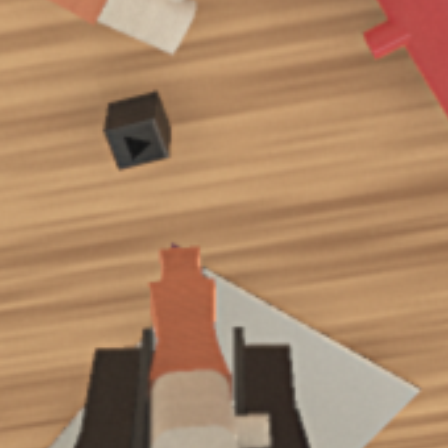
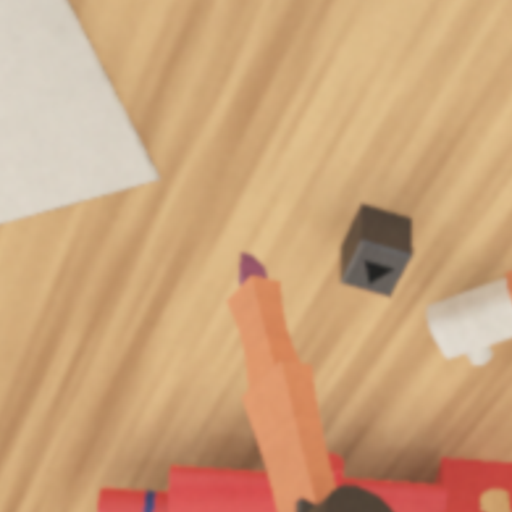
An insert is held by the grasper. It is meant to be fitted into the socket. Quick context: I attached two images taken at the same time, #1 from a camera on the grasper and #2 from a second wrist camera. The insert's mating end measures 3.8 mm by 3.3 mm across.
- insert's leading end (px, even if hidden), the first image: x=179, y=250
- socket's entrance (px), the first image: x=136, y=146
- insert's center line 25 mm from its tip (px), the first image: x=184, y=317
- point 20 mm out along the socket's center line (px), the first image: x=123, y=238
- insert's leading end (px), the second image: x=244, y=255
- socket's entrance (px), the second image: x=376, y=271
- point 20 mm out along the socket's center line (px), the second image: x=378, y=383
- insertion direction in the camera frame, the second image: [0.02, -0.74, 0.67]
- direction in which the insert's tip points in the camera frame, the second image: [-0.23, -0.87, 0.43]
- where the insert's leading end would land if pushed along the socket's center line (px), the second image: x=245, y=241
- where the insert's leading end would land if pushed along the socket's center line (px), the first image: x=180, y=238
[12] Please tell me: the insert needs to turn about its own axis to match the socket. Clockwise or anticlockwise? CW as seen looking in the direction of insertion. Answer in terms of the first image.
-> anticlockwise
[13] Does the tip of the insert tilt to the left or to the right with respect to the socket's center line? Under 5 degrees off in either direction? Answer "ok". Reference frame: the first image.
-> ok
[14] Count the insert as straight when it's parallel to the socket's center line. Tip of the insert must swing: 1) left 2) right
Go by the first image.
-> 2
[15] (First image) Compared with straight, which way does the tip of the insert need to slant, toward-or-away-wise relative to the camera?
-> Toward the camera
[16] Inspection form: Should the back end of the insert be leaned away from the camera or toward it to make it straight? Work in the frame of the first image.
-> The back end should be leaned 21° away from the camera.
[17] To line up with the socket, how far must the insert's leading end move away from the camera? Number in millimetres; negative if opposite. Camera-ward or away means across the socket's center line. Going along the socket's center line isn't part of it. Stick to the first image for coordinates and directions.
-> -15.3
